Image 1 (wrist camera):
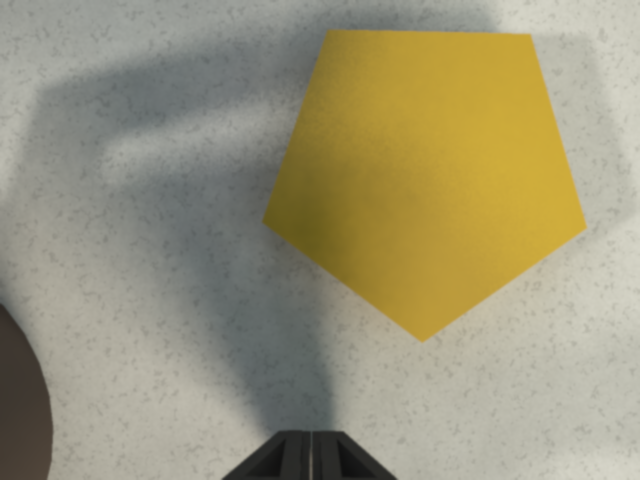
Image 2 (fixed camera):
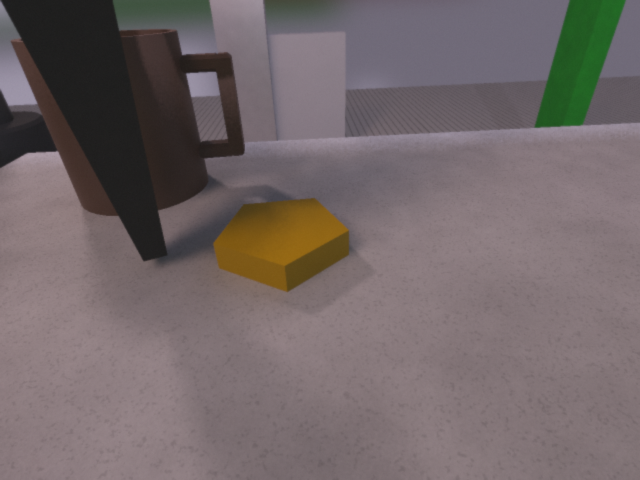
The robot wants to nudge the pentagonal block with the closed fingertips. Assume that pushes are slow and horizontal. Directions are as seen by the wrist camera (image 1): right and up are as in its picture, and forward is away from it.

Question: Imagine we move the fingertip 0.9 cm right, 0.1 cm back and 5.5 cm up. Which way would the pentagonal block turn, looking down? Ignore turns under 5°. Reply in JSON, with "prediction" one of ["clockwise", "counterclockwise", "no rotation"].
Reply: {"prediction": "clockwise"}

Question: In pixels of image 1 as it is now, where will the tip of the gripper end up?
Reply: [359, 181]

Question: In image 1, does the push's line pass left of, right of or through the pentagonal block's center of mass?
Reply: Left of it
